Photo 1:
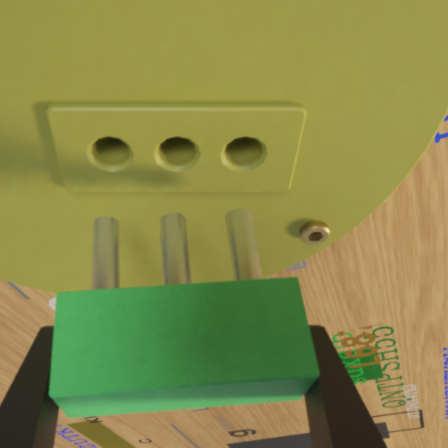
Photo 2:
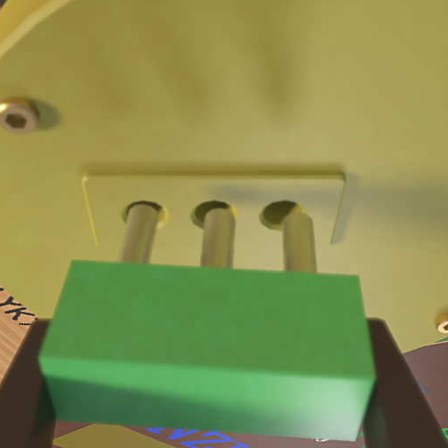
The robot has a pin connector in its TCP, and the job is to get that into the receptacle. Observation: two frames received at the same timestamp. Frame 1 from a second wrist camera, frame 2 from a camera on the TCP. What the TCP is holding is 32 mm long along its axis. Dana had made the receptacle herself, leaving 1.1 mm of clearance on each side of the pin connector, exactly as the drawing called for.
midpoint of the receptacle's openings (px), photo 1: (177, 154)
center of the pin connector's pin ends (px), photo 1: (172, 219)
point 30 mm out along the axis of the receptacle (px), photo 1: (175, 295)
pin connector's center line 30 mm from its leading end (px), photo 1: (185, 387)
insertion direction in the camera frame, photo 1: [-0.01, -0.74, 0.67]
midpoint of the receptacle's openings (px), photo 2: (214, 216)
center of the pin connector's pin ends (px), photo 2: (220, 219)
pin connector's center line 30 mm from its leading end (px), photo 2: (205, 390)
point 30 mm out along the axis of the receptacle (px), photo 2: (215, 379)
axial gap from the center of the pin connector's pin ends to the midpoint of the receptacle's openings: 7.9 mm
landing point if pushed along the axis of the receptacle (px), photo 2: (219, 182)
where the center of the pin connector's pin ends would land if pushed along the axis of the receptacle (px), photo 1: (173, 189)

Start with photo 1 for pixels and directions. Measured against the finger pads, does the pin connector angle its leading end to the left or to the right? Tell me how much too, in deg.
left, 4°

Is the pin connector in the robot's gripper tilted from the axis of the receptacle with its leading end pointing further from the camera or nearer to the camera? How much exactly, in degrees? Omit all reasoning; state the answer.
nearer, 9°

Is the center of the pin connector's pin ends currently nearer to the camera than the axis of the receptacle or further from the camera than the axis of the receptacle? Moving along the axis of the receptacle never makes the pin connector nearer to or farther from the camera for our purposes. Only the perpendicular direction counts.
further

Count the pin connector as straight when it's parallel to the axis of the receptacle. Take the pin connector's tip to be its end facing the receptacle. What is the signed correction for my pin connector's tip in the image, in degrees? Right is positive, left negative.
4°

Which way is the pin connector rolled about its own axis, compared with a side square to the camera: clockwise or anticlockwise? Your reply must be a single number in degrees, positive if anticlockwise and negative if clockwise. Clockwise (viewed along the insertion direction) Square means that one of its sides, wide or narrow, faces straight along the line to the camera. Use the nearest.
-2

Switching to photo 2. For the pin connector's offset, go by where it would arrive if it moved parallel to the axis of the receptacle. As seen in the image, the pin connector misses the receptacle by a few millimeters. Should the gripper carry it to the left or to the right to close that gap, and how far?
To the left, 1.0 mm
